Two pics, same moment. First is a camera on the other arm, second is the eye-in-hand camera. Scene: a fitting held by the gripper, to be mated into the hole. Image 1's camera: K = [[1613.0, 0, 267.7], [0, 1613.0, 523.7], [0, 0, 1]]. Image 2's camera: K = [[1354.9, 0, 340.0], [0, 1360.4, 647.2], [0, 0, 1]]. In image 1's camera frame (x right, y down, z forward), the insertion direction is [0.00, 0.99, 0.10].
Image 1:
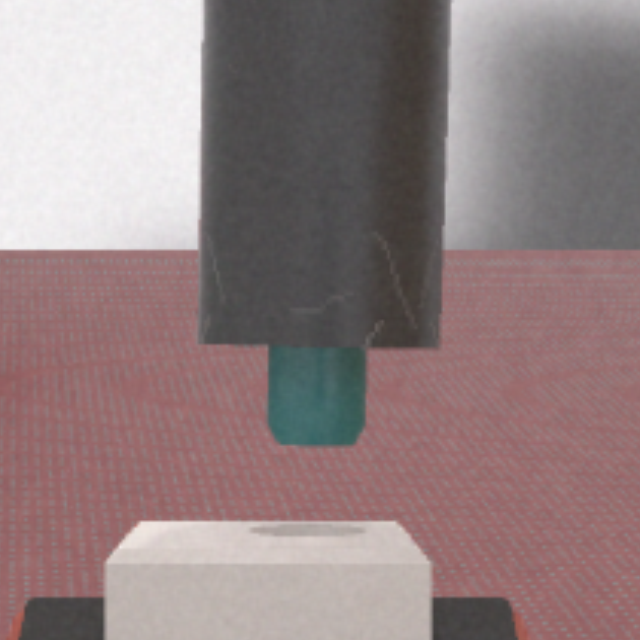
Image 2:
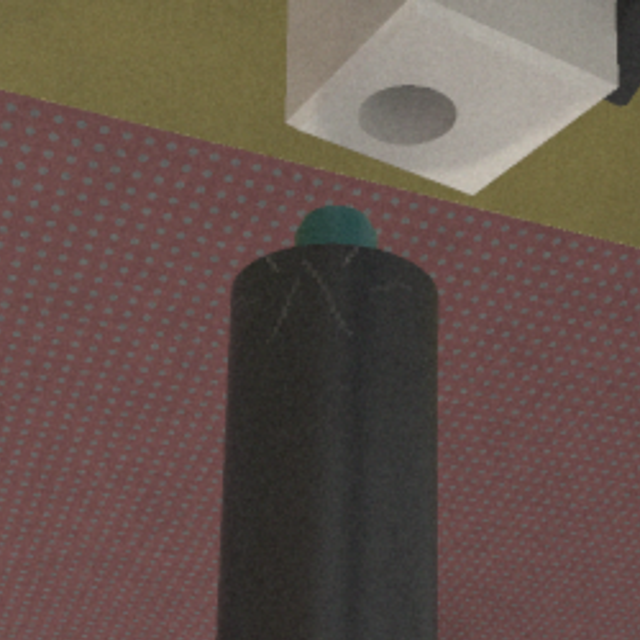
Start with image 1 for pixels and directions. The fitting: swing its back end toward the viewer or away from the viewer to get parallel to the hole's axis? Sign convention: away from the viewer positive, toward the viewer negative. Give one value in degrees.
1
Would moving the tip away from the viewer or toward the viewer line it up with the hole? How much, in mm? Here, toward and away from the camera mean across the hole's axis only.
toward, 10.7 mm
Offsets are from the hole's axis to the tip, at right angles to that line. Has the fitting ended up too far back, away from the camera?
Yes
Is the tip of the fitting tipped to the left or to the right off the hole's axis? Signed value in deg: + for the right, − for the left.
-1
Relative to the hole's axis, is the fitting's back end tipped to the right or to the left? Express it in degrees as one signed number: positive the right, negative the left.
1
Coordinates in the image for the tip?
(315, 443)
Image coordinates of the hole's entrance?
(307, 530)
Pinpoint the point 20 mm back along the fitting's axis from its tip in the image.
(321, 198)
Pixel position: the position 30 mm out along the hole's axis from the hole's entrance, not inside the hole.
(308, 130)
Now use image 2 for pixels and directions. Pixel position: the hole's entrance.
(407, 116)
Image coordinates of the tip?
(336, 224)
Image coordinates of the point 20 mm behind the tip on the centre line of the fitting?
(331, 414)
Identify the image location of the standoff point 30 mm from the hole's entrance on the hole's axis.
(407, 422)
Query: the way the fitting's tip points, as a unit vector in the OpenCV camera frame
[0.02, -0.97, 0.24]
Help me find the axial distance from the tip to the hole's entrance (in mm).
6.1 mm
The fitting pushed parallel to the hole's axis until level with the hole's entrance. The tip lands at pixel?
(337, 168)
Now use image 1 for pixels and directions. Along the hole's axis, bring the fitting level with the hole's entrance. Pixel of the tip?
(315, 516)
